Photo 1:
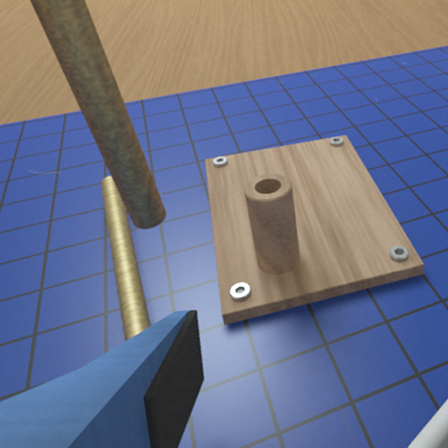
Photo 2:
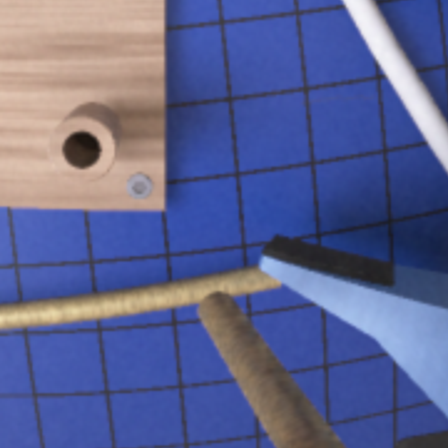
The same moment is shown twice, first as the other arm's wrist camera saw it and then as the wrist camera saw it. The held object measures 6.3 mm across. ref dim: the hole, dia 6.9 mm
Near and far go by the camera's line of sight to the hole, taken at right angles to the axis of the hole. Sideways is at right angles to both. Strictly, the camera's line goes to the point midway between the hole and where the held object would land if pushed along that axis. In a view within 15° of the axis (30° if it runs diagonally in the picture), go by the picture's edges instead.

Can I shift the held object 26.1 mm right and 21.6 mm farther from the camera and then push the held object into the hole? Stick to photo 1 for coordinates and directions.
Not yet. Tilt the held object's rear end 8 degrees farther from the camera, pivoting on its leading end. Then make that move, and push it straight in.
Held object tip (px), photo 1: x=149, y=216
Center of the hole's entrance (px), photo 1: x=268, y=186
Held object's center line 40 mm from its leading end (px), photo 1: x=68, y=24
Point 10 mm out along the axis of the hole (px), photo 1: x=263, y=153
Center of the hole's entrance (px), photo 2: x=81, y=150
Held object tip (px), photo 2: x=217, y=308
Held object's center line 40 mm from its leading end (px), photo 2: x=297, y=429
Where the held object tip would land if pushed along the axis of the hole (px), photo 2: x=210, y=281
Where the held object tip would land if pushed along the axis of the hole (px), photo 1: x=166, y=268
